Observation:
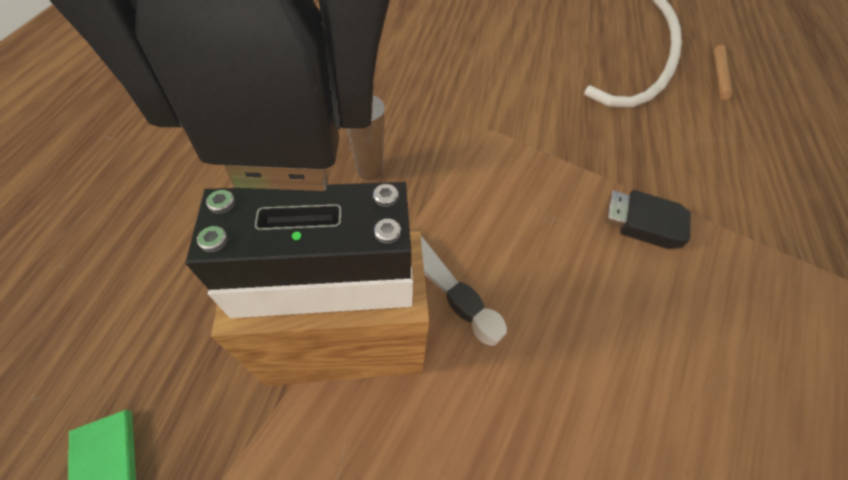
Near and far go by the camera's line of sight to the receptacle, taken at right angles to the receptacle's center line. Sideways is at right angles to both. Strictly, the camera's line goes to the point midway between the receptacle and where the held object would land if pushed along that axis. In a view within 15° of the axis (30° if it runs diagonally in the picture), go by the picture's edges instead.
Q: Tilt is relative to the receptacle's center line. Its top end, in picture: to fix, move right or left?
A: left
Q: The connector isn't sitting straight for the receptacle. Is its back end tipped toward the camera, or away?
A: Away
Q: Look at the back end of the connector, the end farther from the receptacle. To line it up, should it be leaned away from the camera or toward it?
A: Toward it
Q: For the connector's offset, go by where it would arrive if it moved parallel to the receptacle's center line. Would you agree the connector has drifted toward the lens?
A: Yes
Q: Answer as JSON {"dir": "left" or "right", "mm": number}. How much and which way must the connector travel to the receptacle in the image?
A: {"dir": "right", "mm": 0.7}
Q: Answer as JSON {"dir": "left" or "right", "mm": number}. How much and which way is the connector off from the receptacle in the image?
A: {"dir": "left", "mm": 0.7}
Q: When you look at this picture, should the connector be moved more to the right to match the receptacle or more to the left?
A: right
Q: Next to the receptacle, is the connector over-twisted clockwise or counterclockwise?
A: clockwise
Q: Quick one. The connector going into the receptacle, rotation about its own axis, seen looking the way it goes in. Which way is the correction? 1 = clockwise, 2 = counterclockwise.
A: 2
